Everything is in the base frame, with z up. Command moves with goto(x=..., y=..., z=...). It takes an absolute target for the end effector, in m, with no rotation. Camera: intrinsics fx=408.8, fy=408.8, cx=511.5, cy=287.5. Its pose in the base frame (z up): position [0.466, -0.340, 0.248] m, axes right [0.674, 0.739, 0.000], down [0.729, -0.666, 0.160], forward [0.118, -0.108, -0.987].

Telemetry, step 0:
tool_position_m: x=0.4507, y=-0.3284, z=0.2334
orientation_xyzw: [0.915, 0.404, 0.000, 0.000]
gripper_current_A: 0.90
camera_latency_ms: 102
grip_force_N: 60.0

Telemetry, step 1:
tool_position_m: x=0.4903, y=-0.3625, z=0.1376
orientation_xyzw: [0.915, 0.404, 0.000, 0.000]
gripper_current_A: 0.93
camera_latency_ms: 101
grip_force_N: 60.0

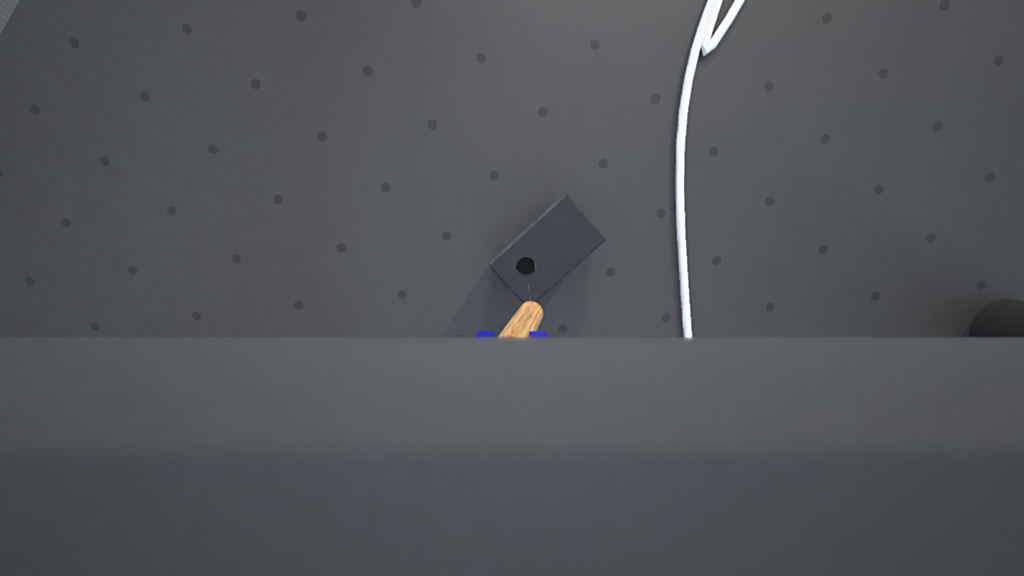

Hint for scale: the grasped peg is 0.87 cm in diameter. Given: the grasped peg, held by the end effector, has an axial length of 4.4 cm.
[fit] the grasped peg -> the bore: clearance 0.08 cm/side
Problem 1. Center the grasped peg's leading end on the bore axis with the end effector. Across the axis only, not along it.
goto(x=0.4836, y=-0.3558, z=0.1376)
